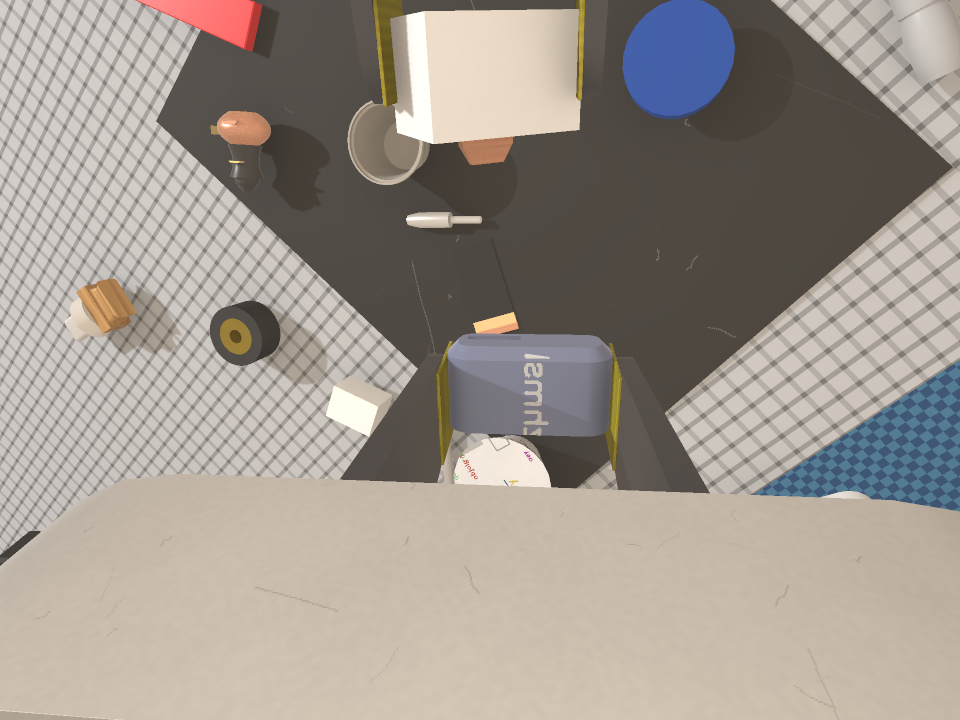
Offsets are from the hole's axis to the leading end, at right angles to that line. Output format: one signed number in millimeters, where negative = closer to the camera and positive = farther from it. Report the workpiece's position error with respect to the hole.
2
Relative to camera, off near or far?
Far
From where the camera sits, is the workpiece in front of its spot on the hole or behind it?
behind
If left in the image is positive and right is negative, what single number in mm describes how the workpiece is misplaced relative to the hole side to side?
+1 mm
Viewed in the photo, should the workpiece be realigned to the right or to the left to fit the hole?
Right
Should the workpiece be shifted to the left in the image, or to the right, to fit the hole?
It should be shifted to the right.
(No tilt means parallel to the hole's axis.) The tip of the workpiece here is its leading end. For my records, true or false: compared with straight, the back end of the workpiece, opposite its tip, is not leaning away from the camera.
True
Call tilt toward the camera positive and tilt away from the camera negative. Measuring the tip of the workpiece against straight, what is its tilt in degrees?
-9°
